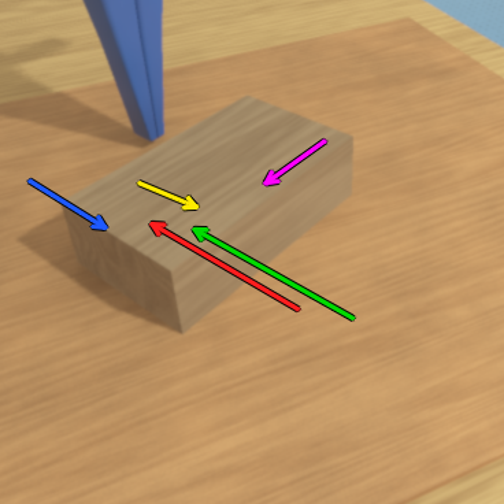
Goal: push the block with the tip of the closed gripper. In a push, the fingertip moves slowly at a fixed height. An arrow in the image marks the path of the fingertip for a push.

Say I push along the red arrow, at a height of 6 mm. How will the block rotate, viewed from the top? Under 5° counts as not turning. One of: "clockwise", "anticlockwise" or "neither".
clockwise
